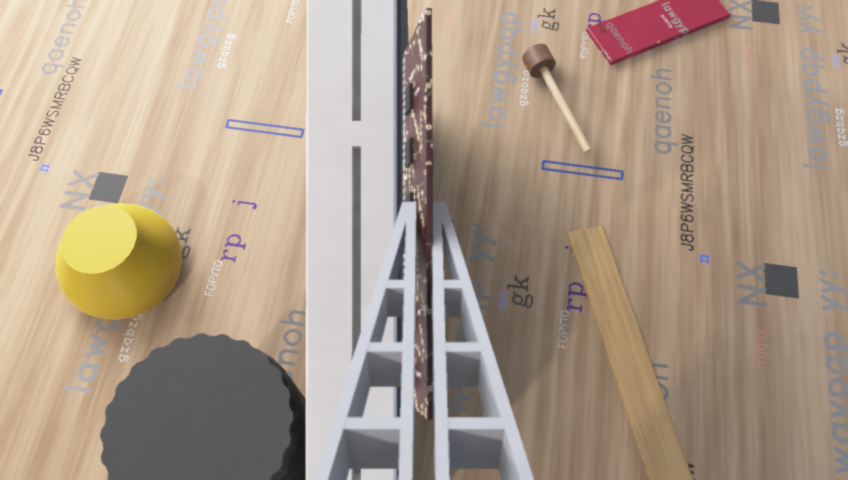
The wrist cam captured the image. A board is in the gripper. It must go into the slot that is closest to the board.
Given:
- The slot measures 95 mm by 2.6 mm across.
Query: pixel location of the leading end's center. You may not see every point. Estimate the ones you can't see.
(406, 223)

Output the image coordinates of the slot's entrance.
(356, 312)

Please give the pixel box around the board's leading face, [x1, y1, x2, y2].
[402, 64, 409, 387]

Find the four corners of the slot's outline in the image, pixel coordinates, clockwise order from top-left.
(352, 151), (361, 151), (360, 475), (351, 475)

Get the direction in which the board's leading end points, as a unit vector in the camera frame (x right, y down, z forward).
[-0.18, 0.07, 0.98]

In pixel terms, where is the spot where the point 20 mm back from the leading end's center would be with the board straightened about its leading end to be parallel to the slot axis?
(404, 220)

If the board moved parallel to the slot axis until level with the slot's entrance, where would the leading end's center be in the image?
(406, 224)

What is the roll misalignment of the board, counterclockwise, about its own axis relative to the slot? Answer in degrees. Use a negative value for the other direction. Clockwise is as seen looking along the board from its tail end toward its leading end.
0.0

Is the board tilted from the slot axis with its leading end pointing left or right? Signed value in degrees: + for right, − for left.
-10.2

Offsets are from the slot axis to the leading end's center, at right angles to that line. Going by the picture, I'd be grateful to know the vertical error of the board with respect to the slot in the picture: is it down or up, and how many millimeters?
Up, 24.9 mm

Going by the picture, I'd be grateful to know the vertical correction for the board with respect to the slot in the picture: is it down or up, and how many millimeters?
Down, 24.9 mm

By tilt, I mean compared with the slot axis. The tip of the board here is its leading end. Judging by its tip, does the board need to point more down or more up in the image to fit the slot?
up

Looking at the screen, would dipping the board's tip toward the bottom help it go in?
No
